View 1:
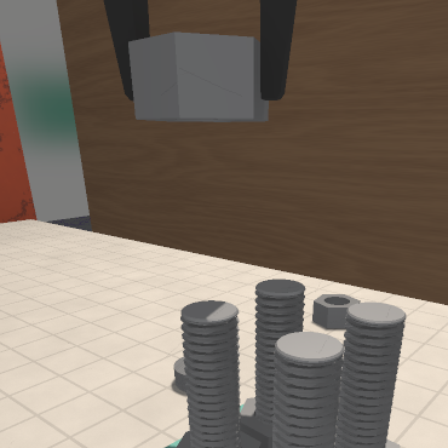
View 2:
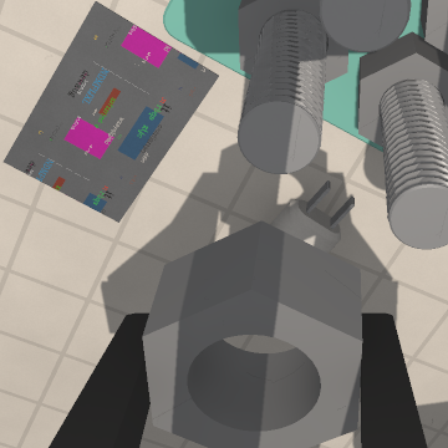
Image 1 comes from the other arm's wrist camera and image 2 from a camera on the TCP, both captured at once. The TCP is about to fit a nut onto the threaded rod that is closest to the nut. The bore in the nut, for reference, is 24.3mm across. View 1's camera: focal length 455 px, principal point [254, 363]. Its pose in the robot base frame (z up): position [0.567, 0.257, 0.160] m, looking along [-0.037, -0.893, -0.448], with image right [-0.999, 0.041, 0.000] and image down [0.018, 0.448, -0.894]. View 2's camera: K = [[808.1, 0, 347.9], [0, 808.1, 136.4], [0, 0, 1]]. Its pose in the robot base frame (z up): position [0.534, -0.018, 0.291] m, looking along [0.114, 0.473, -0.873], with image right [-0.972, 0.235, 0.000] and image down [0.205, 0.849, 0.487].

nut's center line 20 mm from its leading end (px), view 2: [254, 383]
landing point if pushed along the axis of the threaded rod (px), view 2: [286, 146]
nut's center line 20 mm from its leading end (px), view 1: [201, 47]
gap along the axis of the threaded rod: 67 mm
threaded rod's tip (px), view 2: [279, 140]
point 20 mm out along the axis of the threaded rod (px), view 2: [273, 178]
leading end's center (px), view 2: [263, 309]
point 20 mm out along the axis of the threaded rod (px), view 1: [207, 259]
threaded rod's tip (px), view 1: [209, 309]
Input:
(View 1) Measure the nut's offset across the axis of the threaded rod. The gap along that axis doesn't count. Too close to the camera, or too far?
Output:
Too close.
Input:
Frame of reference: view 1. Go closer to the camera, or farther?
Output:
Farther.
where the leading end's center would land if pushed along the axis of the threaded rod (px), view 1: [212, 311]
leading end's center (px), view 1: [204, 120]
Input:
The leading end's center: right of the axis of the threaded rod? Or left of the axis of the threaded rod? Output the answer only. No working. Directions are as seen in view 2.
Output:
right
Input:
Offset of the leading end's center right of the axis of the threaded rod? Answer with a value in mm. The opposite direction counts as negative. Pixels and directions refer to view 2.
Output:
+2
